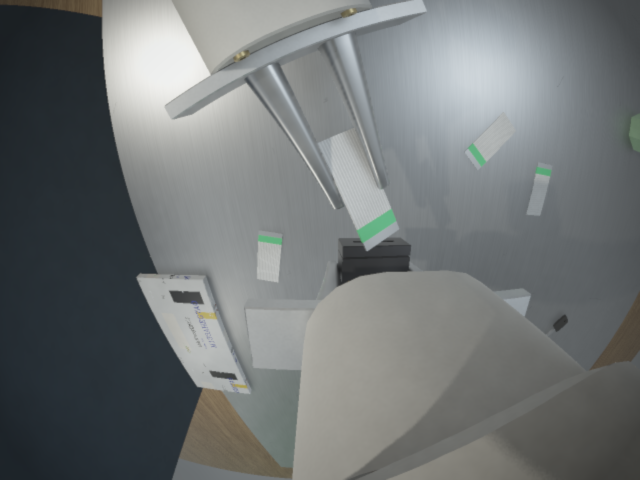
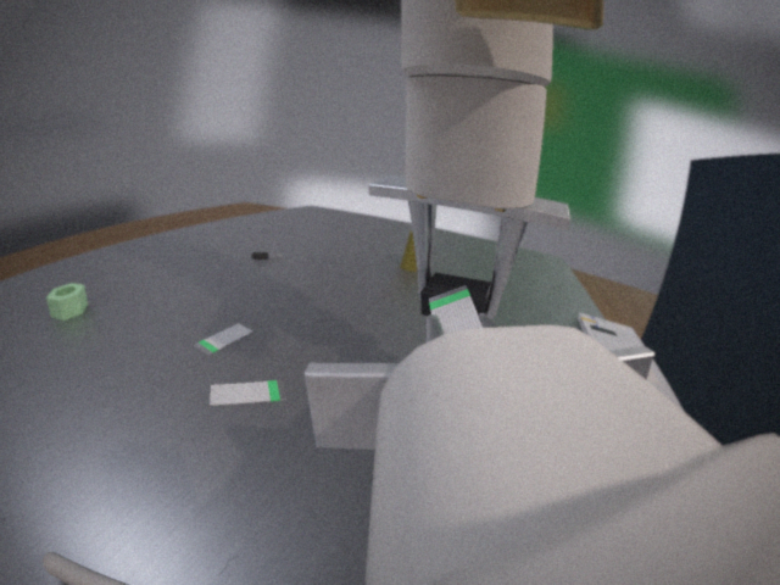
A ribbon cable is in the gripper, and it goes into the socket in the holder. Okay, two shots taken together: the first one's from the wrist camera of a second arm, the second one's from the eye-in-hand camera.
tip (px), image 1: (383, 239)
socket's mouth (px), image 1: (374, 241)
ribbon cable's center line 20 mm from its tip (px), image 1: (365, 197)
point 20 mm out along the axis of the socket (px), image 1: (376, 199)
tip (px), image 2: (447, 292)
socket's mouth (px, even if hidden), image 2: (450, 309)
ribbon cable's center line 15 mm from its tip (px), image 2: (452, 309)
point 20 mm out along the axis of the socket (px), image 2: (437, 332)
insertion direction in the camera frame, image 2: [0.44, -0.48, 0.76]
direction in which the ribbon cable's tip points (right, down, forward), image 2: [0.01, -0.49, 0.87]
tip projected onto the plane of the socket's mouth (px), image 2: (450, 288)
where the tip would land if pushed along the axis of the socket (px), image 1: (382, 248)
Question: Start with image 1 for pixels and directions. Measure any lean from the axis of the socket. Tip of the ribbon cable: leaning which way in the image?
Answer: Right
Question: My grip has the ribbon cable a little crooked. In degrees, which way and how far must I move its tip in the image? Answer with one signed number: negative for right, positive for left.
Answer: 24°
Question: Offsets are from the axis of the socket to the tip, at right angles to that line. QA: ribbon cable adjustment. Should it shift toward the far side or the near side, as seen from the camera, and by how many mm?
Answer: Far side, 11.4 mm
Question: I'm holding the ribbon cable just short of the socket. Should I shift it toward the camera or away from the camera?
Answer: I should shift it away from the camera.
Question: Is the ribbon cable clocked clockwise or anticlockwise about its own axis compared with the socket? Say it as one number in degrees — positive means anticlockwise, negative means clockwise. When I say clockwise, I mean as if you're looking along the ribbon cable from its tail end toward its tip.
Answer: 20
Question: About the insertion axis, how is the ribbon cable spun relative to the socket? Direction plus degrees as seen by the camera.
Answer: CCW 20°
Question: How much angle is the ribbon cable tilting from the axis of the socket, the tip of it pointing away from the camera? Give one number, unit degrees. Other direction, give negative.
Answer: 9
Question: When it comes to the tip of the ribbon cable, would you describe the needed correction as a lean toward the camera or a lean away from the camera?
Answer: Toward
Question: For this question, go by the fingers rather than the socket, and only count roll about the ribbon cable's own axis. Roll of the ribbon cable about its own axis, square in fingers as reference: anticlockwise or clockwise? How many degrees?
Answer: 22 degrees anticlockwise
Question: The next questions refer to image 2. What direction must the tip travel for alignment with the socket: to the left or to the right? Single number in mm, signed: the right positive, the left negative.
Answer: 5.3
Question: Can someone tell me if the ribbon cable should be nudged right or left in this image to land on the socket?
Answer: It should be nudged right.
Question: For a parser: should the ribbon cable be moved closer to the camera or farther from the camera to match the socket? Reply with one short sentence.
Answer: It should be moved farther from the camera.
